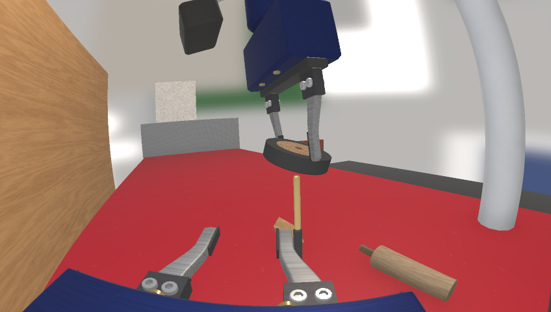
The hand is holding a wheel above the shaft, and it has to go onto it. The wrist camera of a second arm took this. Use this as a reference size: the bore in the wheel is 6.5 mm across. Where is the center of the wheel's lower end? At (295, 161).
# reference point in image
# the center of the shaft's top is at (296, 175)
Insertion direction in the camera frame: [0.04, 0.99, 0.13]
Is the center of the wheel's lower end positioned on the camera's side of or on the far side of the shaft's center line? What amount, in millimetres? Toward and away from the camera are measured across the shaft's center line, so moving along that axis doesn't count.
Unclear from this view: probably between 4 mm to the camera's side and 12 mm to the far side. A closer look or another angle would help.
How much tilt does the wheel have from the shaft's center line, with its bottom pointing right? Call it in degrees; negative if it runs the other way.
-16
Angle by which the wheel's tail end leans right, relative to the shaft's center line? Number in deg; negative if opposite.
16
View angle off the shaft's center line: 78 degrees
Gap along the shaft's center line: 11 mm
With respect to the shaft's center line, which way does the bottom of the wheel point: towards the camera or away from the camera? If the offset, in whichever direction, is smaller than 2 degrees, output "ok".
Away
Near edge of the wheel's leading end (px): (294, 172)
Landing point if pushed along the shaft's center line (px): (295, 175)
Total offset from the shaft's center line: 2 mm
